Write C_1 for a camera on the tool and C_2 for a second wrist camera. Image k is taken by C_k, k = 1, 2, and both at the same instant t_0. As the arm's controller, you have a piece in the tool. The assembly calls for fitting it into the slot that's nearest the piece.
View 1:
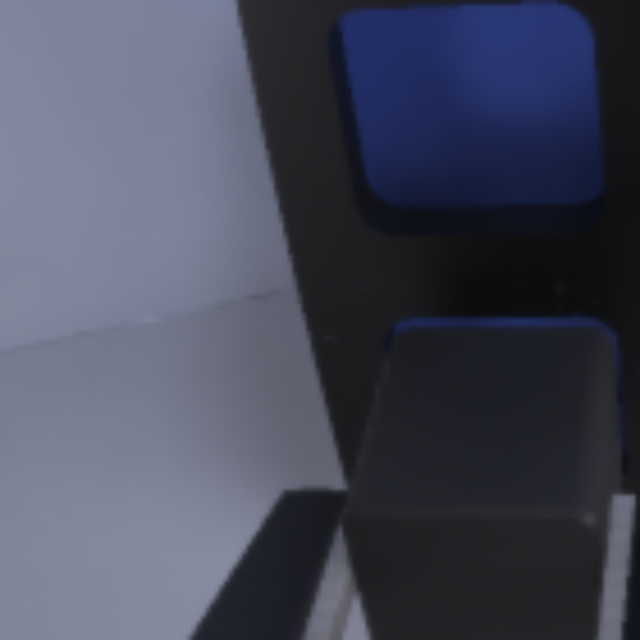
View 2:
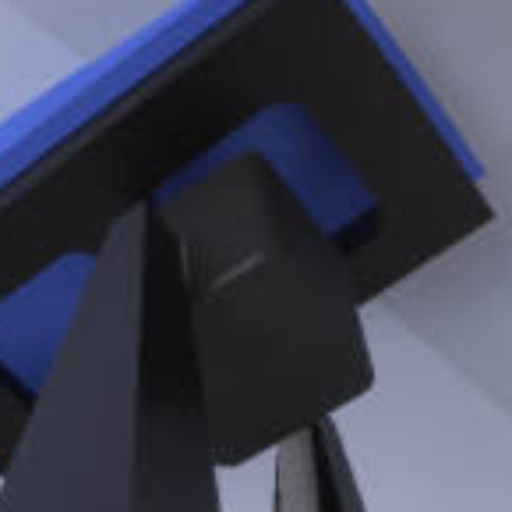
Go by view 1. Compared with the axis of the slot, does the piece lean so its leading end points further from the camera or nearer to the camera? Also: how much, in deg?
Further, 1 degree
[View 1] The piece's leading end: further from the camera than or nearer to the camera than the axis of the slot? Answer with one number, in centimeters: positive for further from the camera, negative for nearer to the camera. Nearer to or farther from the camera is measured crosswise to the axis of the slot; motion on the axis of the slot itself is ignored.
-0.64
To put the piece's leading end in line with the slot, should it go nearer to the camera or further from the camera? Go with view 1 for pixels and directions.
Further
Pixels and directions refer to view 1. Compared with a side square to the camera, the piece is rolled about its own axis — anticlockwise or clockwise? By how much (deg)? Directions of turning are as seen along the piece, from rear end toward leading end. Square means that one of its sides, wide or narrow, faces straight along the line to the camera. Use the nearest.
Anticlockwise, 12 degrees
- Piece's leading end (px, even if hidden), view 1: (509, 411)
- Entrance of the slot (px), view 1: (508, 409)
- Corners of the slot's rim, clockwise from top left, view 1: (377, 318), (615, 316), (630, 491), (414, 491)
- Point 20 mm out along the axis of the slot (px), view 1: (487, 526)
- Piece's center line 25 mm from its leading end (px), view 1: (485, 568)
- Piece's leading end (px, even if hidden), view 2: (234, 251)
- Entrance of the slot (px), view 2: (269, 212)
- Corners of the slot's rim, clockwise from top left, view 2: (140, 199), (291, 90), (394, 225), (249, 321)
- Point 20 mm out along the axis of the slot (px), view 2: (286, 280)
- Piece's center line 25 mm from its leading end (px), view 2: (245, 348)
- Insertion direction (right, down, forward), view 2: [0.02, -0.55, 0.83]
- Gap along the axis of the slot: 0.75 cm
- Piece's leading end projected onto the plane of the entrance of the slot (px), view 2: (230, 226)
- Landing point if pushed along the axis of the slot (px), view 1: (517, 369)
